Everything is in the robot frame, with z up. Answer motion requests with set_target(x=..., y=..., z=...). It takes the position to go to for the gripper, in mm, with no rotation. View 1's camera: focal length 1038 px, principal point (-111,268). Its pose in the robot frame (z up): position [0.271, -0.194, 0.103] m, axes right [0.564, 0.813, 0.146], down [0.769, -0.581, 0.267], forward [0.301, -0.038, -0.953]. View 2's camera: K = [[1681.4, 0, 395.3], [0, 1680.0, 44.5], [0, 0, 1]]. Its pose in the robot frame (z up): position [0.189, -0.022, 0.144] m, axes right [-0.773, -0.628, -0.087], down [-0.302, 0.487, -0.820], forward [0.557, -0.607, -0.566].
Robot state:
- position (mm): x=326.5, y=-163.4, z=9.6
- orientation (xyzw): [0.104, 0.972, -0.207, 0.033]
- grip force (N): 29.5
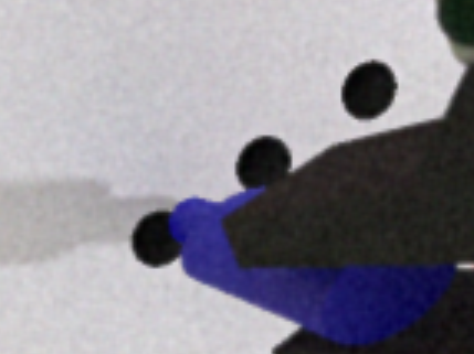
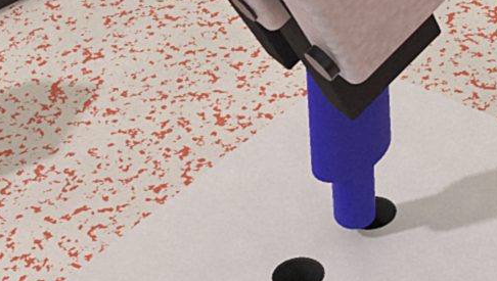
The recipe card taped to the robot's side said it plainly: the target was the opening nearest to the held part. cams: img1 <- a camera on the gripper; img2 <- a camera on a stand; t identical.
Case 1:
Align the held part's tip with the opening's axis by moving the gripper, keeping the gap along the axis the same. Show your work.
Now at x=326.5, y=-163.4, z=9.6
Move by x=0.7, y=-4.4, z=0.0
x: 326.5 + 0.7 = 327.2
y: -163.4 - 4.4 = -167.8
z: 9.6 + 0.0 = 9.6
Answer: set_target(x=327.2, y=-167.8, z=9.6)
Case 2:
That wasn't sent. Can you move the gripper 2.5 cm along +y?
set_target(x=326.5, y=-138.4, z=9.6)
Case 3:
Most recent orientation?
[0.104, 0.972, -0.207, 0.033]
